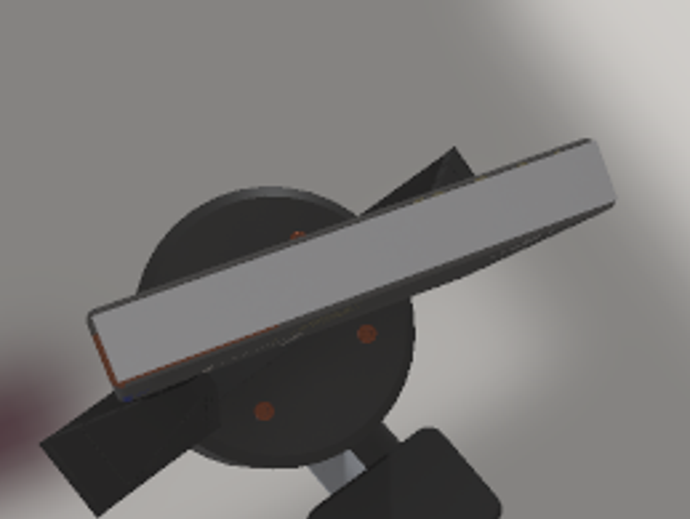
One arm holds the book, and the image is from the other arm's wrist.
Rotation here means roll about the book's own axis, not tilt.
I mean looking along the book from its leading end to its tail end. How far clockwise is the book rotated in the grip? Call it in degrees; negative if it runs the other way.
16
